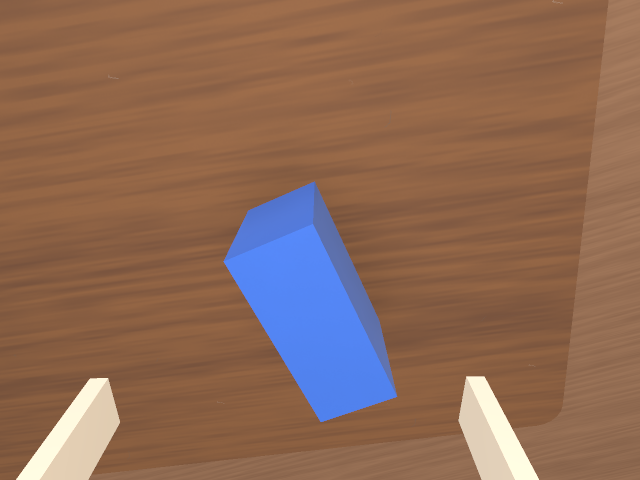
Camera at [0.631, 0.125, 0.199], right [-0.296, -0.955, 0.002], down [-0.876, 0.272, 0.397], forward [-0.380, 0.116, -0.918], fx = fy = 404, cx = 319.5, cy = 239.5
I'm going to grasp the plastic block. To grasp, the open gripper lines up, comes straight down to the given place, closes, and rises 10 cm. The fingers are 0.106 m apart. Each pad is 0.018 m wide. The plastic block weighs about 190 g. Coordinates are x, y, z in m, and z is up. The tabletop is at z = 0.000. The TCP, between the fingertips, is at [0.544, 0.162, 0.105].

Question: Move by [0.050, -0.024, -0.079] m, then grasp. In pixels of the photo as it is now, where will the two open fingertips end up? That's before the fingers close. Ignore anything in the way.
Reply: [193, 164] and [439, 162]

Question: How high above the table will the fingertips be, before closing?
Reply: 0.026 m

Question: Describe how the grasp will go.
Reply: The fingers miss it, and close on air.

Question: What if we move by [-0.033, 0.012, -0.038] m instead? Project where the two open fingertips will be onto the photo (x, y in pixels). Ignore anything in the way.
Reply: [168, 395] and [417, 393]

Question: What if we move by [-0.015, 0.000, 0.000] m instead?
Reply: [137, 433] and [469, 432]
